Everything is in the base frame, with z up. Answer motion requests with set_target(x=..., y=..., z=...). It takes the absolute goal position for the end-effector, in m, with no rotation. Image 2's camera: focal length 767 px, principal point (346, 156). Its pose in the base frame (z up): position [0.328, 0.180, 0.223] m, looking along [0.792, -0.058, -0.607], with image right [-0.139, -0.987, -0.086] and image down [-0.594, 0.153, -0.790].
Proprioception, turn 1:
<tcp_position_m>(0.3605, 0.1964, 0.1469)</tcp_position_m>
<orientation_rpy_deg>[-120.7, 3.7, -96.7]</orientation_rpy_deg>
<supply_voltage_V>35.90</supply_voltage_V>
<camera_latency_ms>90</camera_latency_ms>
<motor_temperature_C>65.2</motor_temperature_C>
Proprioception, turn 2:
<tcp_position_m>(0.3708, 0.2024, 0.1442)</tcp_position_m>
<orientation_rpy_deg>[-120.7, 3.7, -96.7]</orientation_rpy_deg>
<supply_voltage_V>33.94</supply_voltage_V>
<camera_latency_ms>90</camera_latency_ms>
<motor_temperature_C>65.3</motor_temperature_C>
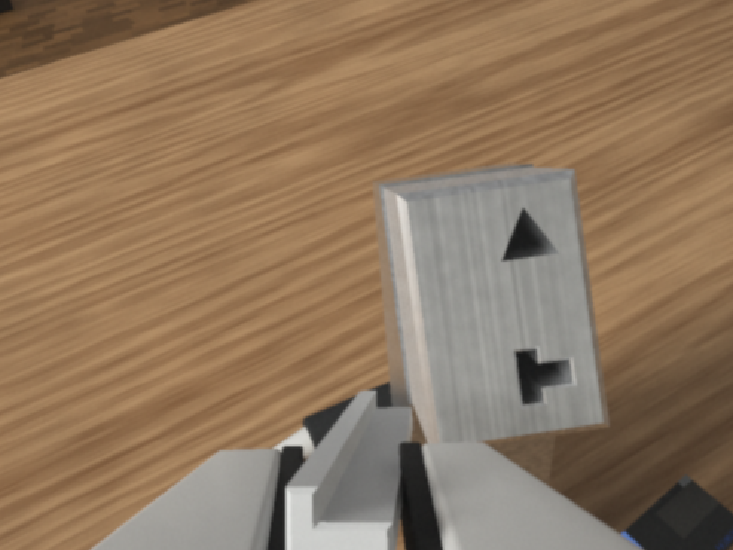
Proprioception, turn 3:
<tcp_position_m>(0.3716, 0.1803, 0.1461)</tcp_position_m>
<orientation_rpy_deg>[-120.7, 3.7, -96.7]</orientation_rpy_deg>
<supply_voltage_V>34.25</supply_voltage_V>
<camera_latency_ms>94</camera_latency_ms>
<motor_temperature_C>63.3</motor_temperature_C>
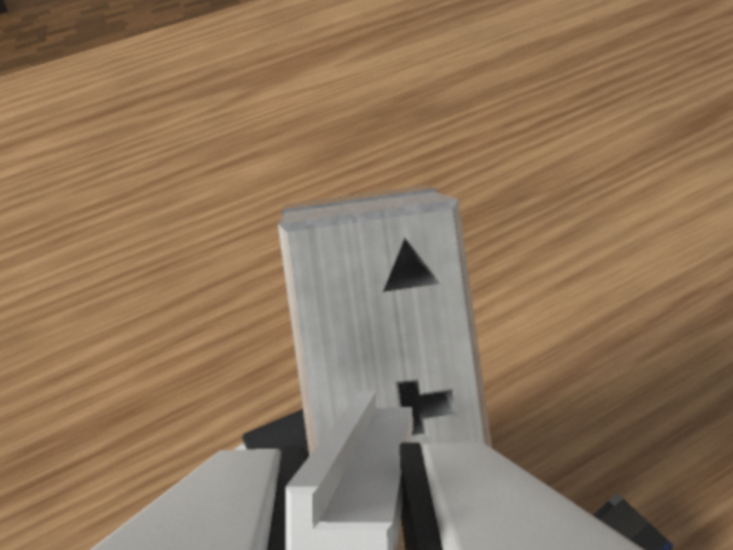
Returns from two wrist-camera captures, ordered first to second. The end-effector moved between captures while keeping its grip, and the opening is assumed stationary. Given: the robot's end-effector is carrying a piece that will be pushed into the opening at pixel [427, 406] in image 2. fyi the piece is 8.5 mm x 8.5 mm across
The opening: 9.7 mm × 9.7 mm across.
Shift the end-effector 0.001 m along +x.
set_target(x=0.3726, y=0.1803, z=0.1461)

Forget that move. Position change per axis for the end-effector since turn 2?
(0.0008, -0.0221, 0.0019)

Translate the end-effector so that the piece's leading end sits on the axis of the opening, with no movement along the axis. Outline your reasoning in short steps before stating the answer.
Now at (0.3716, 0.1803, 0.1461)
Move by (-0.0020, -0.0080, -0.0023)
x: 0.3716 - 0.0020 = 0.3696
y: 0.1803 - 0.0080 = 0.1723
z: 0.1461 - 0.0023 = 0.1438
So: set_target(x=0.3696, y=0.1723, z=0.1438)
